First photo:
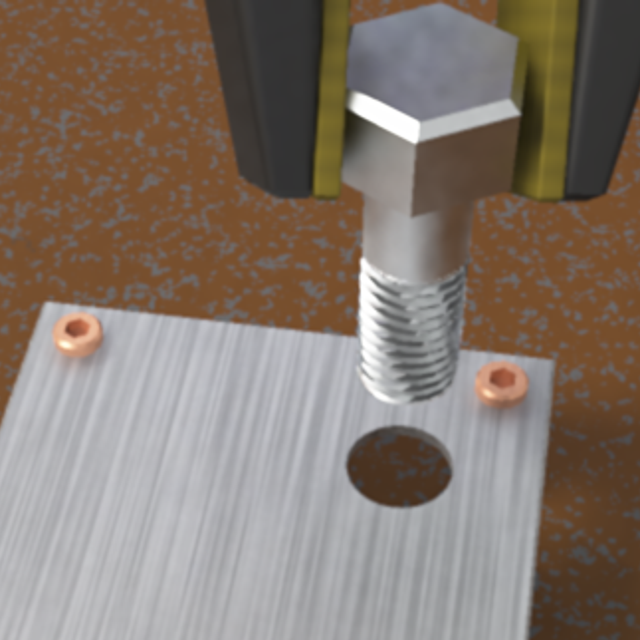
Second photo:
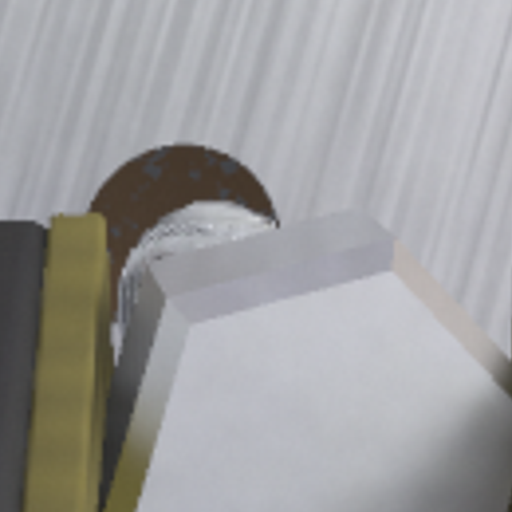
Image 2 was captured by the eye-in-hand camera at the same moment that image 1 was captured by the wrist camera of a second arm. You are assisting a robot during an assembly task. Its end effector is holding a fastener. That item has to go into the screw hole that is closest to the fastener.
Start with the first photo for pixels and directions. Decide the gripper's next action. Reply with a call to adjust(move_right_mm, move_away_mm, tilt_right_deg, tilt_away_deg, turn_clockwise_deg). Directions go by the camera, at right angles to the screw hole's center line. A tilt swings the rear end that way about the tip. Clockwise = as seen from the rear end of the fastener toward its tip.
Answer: adjust(0.1, -0.3, 0, 0, 0)
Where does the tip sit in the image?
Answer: (406, 370)
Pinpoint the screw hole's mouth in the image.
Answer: (399, 466)
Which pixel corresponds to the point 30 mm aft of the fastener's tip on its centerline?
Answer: (424, 133)
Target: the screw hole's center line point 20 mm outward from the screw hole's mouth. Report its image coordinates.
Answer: (409, 334)
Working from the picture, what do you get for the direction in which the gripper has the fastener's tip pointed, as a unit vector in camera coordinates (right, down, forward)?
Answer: [0.06, 0.62, 0.78]
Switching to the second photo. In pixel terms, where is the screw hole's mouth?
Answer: (181, 246)
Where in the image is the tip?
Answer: (212, 298)
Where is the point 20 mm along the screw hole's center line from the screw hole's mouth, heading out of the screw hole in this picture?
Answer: (225, 313)
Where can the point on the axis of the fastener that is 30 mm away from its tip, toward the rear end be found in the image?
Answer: (302, 431)
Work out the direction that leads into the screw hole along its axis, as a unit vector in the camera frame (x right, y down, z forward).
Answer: [-0.14, 0.08, 0.99]
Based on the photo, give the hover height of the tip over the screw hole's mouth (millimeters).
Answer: 14.5 mm
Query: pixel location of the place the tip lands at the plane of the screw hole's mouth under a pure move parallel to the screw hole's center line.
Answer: (181, 251)
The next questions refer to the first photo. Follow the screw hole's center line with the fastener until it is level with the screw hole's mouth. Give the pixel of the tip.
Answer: (399, 463)
